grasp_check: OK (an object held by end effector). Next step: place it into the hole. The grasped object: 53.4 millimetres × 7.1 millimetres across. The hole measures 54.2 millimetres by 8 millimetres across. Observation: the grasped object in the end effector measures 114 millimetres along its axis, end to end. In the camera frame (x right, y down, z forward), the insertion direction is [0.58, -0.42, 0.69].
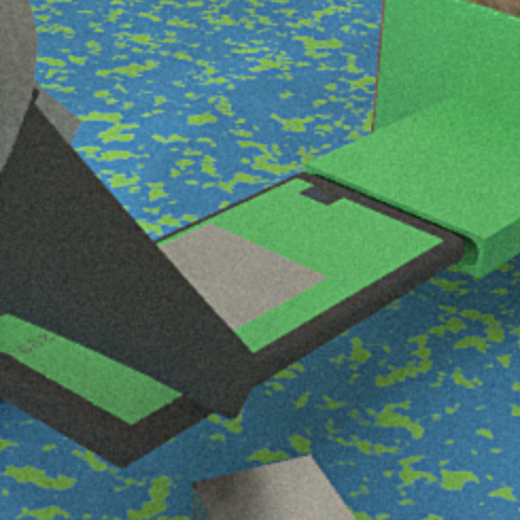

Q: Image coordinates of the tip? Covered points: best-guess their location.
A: (378, 214)
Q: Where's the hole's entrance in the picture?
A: (390, 219)
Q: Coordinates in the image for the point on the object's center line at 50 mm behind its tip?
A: (247, 284)
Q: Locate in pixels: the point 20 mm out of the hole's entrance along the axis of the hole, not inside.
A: (342, 245)
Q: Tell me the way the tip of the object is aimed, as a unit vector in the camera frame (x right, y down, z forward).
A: [0.58, -0.42, 0.69]
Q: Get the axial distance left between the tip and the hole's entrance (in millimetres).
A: 4.5 mm
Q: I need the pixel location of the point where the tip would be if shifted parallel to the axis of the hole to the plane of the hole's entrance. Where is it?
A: (389, 209)
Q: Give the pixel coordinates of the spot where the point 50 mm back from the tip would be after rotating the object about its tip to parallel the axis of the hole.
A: (247, 284)
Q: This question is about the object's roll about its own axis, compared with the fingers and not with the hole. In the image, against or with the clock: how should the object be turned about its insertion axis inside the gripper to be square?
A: against the clock
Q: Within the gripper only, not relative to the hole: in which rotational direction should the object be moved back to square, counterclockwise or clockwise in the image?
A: Counterclockwise
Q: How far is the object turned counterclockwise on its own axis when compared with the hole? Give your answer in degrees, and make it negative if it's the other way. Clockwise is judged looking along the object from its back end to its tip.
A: 0
